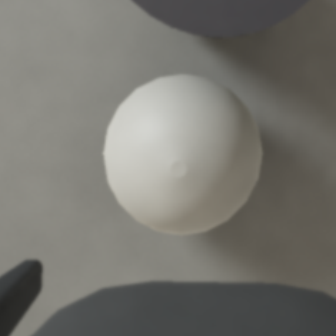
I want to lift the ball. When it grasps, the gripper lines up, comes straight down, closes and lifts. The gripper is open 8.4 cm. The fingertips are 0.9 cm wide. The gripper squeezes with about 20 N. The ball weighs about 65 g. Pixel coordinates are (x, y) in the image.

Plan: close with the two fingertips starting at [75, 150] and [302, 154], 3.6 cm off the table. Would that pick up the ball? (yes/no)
yes
